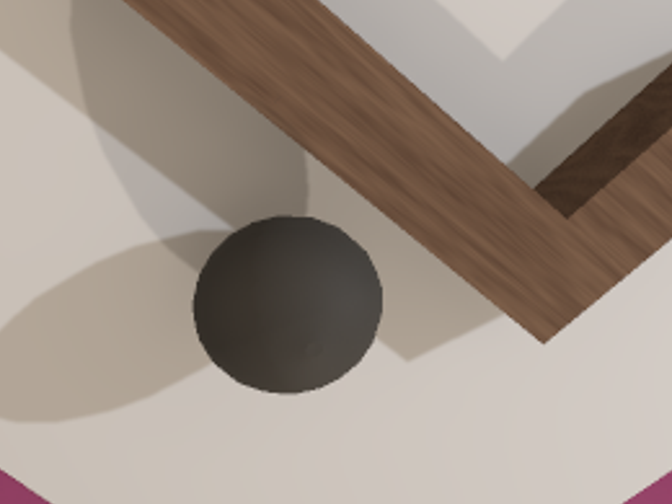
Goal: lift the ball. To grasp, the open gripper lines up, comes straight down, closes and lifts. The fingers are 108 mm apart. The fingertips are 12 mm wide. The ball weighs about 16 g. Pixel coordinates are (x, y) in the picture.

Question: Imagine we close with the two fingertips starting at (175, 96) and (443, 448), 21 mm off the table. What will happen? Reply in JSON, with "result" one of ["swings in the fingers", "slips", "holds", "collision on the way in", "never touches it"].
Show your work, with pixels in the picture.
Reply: Way in: clear.
The fingers overlap it by 16 mm from their tips.
Width at the pads: 35 mm
Once gripped, the pads press on it about 15° from head-on.
Weight: about 16 g
Center of mass: (285, 305), 8 mm horizontally from the middle of where it's gripped
The pads can hold that.
Answer: {"result": "holds"}
